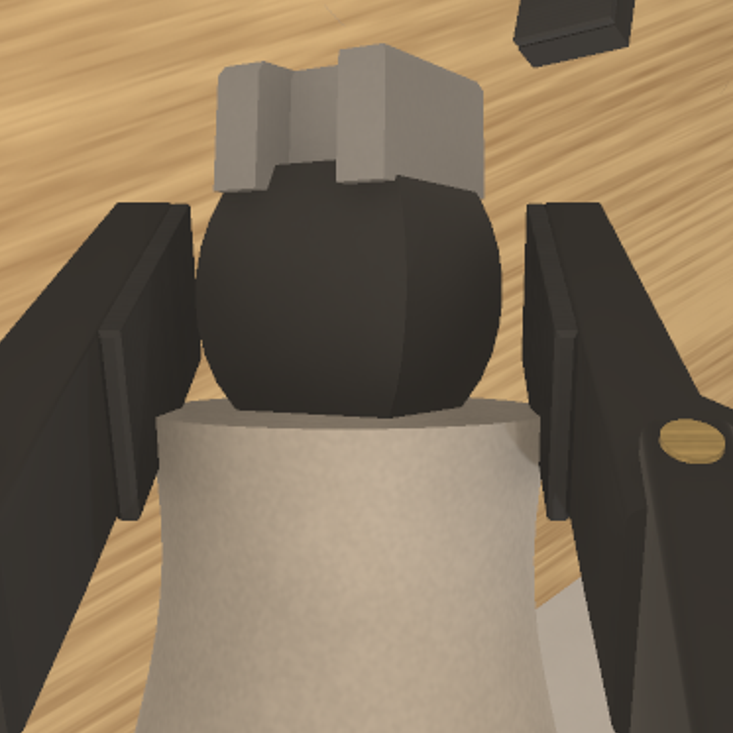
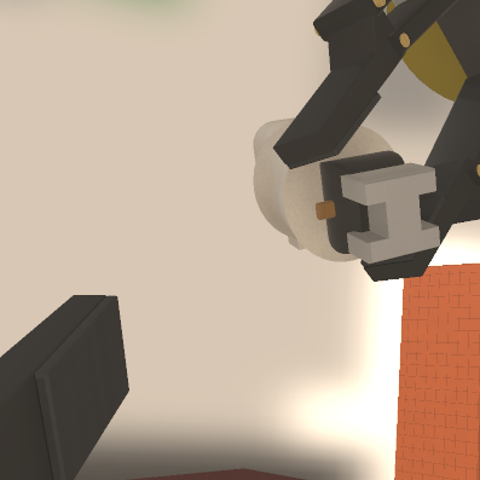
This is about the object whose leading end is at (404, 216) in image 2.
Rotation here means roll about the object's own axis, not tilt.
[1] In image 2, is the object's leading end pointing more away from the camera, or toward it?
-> toward

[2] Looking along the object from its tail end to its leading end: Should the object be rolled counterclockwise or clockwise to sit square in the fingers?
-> clockwise
